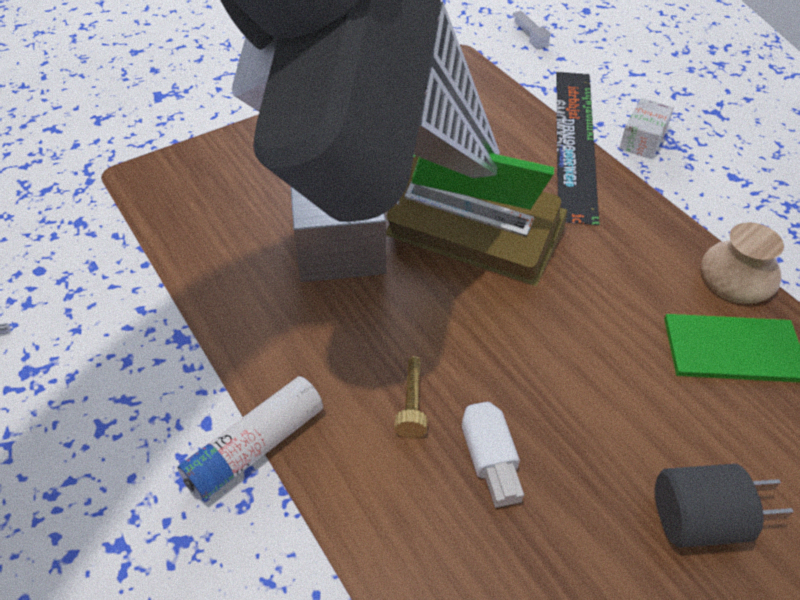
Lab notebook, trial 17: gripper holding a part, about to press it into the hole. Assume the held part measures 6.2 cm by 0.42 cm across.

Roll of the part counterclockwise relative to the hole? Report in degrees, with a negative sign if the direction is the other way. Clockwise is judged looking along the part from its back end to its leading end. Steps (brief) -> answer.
Across its leading end, its midline runs from [411, 180] to [530, 206]
Matched to the hole, that would run from [416, 167] to [527, 219]
So it's rolled about 14° counterclockwise
Answer: +14
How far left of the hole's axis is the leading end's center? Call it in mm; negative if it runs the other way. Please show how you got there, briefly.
Leading end at [471, 193], hole at [468, 206]
Gap along the axis ≈ 15.8 mm
Pushed straight in, it lands at [473, 207]
Its miss has a component of 5.3 px right
Scale that way ≈ 1.92 px/mm
Offset = 5.3 / 1.92 = 2.8 mm
Answer: -2.8
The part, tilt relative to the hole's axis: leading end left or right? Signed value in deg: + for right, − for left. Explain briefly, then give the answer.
Leading end at [471, 193]
10 mm back along its center line: [476, 183]
If it were straight, that would be at [470, 184]
The difference has a component of 6.0 px right
At about 2.04 px/mm, that's 6.0 / 2.04 = 2.9 mm
Its back end leans asin(2.9 / 10) = 17° that way, so its leading end points left
Answer: -17
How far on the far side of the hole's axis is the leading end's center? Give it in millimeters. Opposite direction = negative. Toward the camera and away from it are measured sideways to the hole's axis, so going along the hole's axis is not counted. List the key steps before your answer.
Leading end at [471, 193], hole at [468, 206]
Gap along the axis ≈ 15.8 mm
Pushed straight in, it lands at [473, 207]
Its miss has a component of 2.6 px toward the camera
Scale that way ≈ 1.7 px/mm
Offset = 2.6 / 1.7 = 1.5 mm
Answer: -1.5
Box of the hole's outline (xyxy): [410, 184, 527, 229]
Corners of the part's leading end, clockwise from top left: [412, 176], [531, 203], [530, 210], [411, 183]
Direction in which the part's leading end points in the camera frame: [-0.15, 0.36, 0.92]
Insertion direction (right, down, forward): [0.15, 0.35, 0.93]
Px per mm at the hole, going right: 1.9
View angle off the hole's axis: 28°
